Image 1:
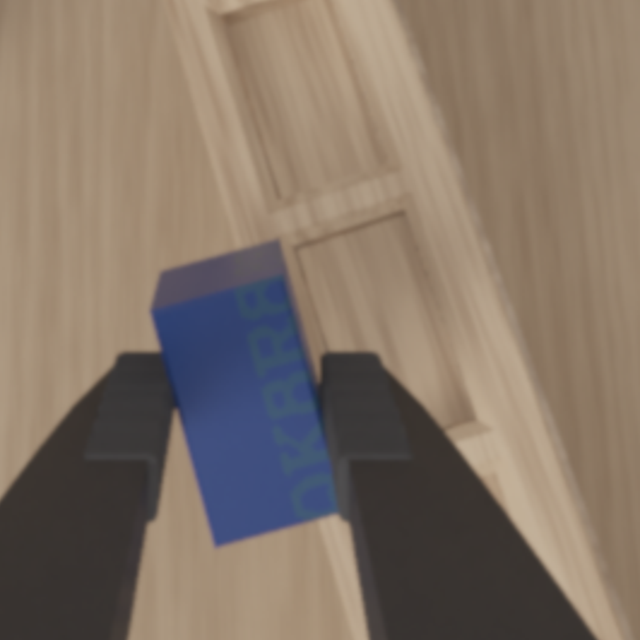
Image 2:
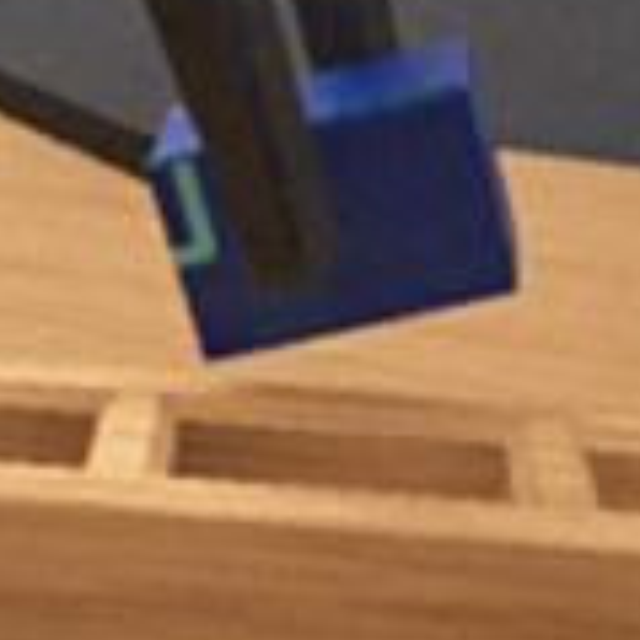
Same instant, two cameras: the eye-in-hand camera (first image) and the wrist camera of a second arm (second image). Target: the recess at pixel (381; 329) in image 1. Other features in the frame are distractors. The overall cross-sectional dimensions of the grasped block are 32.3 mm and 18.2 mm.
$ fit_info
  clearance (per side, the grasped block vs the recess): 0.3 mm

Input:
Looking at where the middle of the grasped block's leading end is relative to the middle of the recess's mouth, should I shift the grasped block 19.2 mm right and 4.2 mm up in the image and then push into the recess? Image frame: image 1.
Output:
No. Tilt the grasped block's back end 8° left and 18° up in the image, pivoting on its leading end. Turn it 3° counterclockwise, as seen from its back end. Then make that move, and slide it straight in.

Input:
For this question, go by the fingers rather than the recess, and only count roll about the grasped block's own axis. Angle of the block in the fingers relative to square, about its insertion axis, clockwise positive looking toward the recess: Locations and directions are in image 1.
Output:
-15°
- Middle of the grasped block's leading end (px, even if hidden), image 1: (249, 358)
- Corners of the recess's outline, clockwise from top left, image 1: (290, 244), (404, 207), (477, 420), (357, 459)
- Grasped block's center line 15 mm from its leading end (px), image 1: (249, 393)
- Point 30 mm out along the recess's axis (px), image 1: (371, 325)
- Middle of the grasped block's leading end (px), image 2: (364, 299)
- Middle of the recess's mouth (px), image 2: (341, 446)
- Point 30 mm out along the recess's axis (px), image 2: (366, 145)
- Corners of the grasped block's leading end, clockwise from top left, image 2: (227, 304), (512, 237), (514, 294), (212, 363)
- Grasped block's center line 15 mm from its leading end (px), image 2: (326, 164)
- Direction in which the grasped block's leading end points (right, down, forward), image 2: [0.30, 0.90, 0.30]
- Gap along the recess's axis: 8.8 mm
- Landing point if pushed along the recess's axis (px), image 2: (357, 379)
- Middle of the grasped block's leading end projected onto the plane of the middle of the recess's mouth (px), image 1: (257, 358)
